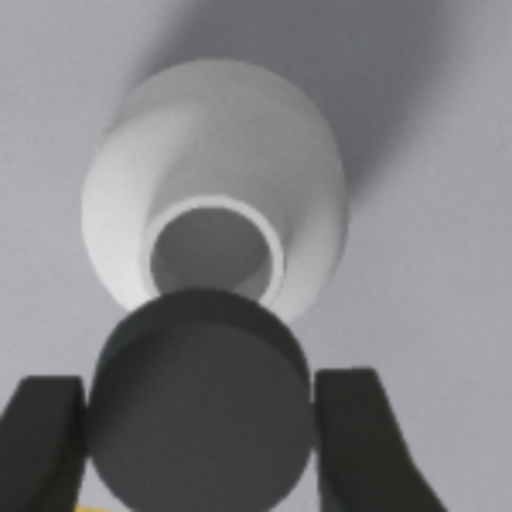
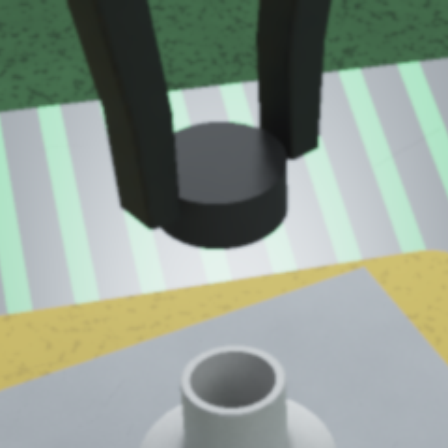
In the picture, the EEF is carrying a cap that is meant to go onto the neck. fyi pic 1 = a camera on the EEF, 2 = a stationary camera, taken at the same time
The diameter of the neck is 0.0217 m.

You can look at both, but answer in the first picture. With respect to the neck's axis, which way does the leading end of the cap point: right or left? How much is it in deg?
0°
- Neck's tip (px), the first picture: [211, 264]
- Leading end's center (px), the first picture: [202, 390]
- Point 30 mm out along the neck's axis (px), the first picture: [205, 341]
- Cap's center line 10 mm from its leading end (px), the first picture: [199, 425]
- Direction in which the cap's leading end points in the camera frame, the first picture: [-0.01, -0.39, 0.92]
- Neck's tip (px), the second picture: [233, 379]
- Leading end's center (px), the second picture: [221, 208]
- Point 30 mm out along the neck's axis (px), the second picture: [227, 264]
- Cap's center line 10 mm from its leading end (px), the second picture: [218, 166]
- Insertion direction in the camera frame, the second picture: [0.00, 0.71, 0.70]
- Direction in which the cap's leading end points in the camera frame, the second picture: [0.00, 0.71, 0.70]
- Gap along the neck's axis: 43.2 mm
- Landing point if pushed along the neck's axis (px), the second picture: [230, 377]
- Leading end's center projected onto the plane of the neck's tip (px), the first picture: [212, 271]
